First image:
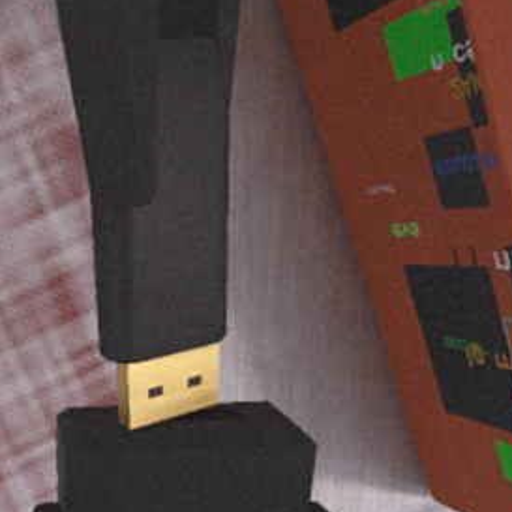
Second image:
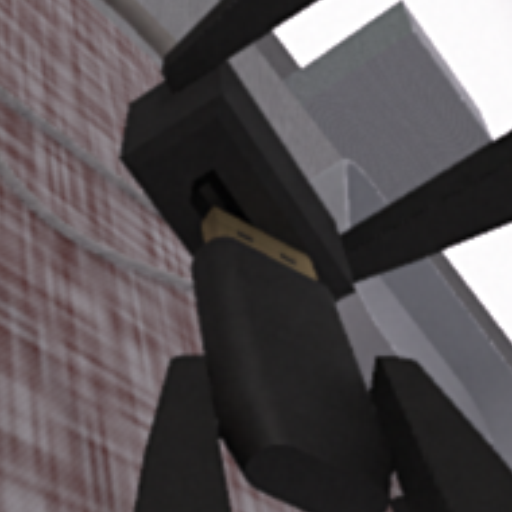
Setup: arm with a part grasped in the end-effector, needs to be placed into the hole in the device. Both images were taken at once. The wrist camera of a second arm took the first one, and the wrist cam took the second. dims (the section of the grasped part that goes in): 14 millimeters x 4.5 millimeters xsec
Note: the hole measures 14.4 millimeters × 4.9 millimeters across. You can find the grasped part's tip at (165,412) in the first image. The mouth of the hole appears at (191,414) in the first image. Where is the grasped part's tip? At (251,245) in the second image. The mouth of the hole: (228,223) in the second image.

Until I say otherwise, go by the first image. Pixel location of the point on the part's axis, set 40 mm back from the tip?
(158,79)
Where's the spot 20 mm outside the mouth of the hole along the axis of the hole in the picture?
(199,263)
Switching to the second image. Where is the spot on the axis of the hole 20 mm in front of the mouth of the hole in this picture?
(233,304)
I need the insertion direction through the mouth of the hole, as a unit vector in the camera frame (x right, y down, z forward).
[0.10, -0.47, 0.88]
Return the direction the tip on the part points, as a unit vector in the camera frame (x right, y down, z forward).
[0.02, -0.50, 0.87]
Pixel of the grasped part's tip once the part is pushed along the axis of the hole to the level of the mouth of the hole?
(250,242)
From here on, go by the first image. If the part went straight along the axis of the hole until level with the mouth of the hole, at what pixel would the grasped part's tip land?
(164,417)
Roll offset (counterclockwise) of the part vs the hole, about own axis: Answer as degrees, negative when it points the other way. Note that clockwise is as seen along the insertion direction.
24
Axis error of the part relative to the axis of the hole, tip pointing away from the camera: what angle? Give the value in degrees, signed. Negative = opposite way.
4
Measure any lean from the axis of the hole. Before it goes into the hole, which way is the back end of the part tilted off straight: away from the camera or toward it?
The back end is tilted 4° toward the camera.
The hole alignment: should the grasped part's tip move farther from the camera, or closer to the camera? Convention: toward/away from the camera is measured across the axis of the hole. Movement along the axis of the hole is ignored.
Farther
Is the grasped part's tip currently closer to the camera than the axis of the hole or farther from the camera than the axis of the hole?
Closer
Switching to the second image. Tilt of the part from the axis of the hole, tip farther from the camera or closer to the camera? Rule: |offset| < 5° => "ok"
ok
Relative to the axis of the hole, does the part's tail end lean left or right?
Right
